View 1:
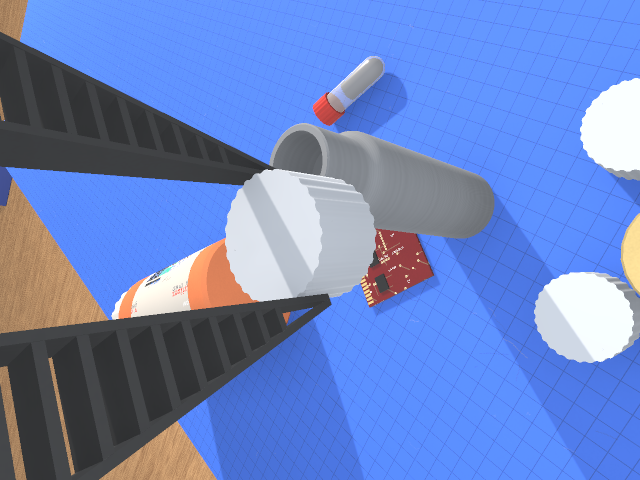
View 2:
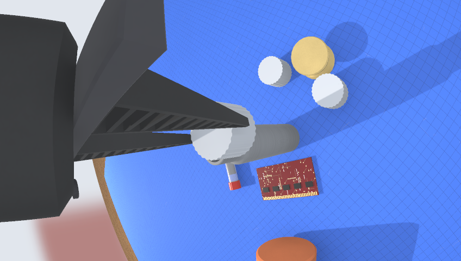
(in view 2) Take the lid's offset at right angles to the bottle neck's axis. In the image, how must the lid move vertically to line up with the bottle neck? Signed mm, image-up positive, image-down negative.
-9.4 mm

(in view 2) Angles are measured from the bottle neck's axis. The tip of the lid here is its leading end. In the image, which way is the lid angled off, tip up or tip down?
Tip down

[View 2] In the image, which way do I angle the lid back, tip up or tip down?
Tip up

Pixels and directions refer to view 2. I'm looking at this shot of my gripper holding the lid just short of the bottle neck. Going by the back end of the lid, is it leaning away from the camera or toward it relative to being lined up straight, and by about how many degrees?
Toward the camera, 4°

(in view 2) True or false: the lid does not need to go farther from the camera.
False
